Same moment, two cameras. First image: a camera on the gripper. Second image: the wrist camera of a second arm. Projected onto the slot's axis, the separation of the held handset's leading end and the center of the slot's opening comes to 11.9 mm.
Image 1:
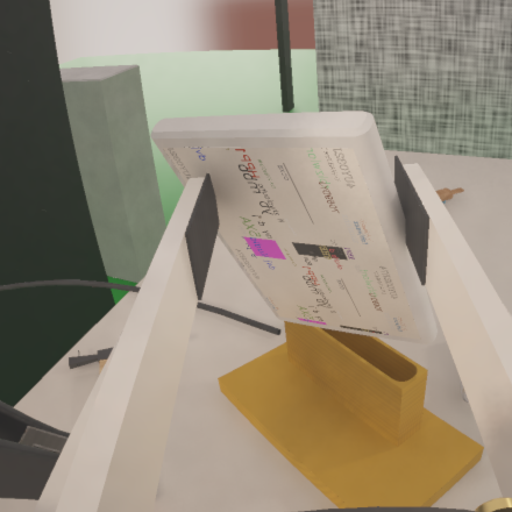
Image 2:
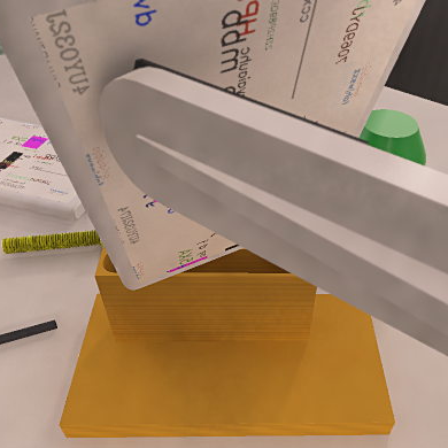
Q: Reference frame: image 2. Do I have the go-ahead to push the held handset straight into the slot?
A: Not yet. Tilt the held handset's upper end 2 degrees left and 24 degrees away from the camera, pivoting on its lower end. Roll it 26 degrees clockwise, as seen from its upper end. Move the held handset 6 mm left and 4 mm away from the camera. Then guide it straight in.

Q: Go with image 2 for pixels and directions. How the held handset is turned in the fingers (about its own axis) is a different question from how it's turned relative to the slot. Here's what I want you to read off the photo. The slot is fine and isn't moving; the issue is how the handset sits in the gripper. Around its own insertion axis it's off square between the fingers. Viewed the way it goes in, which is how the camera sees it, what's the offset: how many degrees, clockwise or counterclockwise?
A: 25 degrees clockwise

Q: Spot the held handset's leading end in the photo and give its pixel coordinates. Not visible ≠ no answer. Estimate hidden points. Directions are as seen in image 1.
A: (353, 324)

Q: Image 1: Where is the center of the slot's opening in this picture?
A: (349, 335)

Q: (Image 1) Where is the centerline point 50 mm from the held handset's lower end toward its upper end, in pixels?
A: (314, 252)

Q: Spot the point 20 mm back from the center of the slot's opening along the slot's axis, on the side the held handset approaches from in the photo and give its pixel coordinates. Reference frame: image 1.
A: (348, 298)

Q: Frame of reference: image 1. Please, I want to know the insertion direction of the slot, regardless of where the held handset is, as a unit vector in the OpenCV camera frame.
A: [0.05, 0.92, 0.39]

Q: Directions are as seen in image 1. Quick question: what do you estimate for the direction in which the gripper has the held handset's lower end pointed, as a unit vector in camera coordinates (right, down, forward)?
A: [0.32, 0.70, 0.64]

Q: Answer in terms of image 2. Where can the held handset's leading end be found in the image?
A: (225, 242)

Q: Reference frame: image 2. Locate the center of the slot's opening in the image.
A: (208, 260)

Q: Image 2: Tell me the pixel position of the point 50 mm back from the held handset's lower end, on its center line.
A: (233, 157)

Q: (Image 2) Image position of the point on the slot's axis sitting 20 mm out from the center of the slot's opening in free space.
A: (205, 216)

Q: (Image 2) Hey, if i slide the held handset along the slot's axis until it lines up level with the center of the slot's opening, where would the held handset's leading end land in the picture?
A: (226, 267)

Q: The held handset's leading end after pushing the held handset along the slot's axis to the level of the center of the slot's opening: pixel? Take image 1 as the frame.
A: (353, 345)
